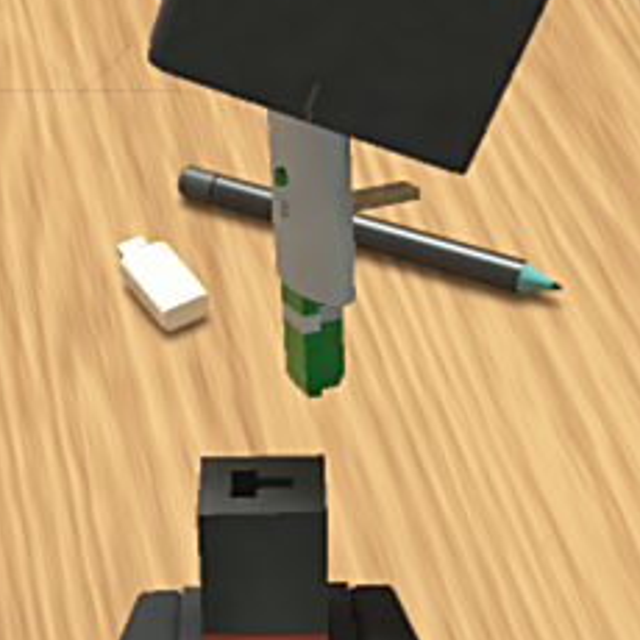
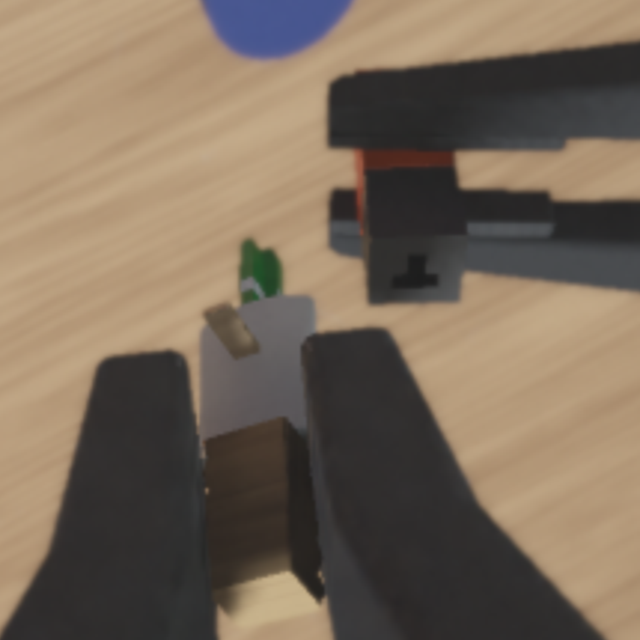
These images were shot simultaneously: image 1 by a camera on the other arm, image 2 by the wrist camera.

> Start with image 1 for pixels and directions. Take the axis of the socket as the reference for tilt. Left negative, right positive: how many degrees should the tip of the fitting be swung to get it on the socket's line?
-2°

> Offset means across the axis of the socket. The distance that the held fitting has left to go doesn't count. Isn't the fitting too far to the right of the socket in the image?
Yes

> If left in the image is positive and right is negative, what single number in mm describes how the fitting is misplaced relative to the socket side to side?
-4.1 mm

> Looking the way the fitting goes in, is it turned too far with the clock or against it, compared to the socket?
Against it

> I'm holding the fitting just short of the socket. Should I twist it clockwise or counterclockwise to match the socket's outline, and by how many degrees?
Clockwise, 23 degrees.

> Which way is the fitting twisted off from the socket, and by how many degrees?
Counterclockwise, 23°

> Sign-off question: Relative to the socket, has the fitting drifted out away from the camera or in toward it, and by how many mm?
Out away from the camera, 14.2 mm

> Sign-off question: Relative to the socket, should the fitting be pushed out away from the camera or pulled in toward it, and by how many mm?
In toward the camera, 14.2 mm
